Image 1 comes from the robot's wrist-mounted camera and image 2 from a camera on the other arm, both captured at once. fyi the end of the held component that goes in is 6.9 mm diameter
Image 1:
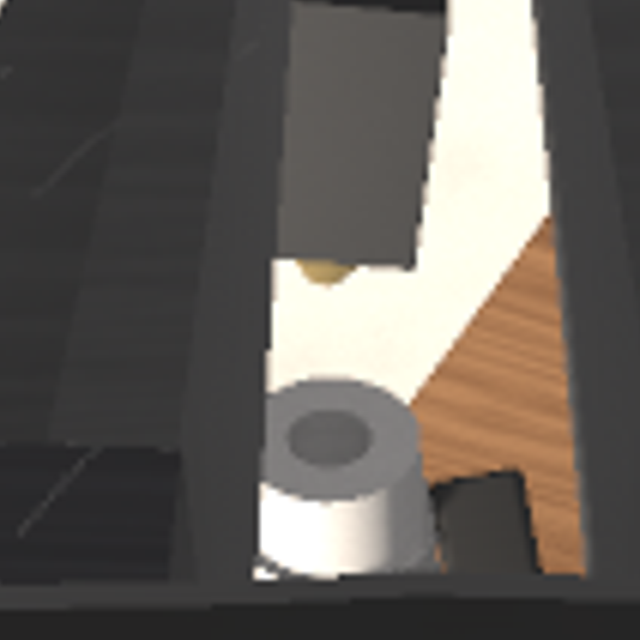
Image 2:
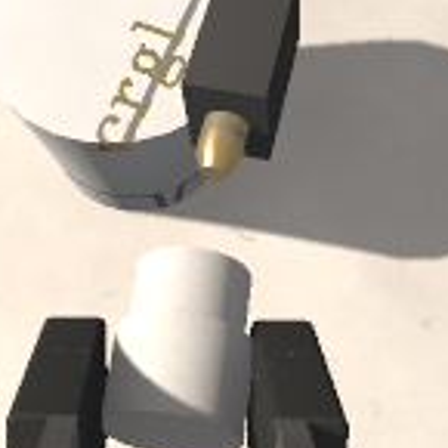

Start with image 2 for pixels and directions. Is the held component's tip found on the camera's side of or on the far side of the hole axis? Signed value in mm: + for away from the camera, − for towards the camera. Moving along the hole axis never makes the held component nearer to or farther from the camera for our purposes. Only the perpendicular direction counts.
+3
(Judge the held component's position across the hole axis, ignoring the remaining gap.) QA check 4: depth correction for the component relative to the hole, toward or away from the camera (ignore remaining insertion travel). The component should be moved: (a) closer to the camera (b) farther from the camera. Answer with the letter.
a
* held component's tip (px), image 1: (324, 269)
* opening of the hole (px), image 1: (329, 438)
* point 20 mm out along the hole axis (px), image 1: (320, 272)
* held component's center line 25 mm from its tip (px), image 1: (354, 37)
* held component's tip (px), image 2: (212, 173)
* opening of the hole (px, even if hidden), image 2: (194, 273)
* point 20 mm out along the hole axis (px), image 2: (211, 153)
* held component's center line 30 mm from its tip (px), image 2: (257, 18)
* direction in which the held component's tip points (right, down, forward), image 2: [-0.25, 0.91, -0.33]
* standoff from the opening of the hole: 18 mm
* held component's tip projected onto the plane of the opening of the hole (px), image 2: (197, 281)
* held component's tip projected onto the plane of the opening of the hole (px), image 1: (332, 417)
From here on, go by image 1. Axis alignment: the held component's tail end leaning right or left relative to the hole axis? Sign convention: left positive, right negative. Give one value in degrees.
-7
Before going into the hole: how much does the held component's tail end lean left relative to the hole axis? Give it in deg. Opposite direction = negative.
-7
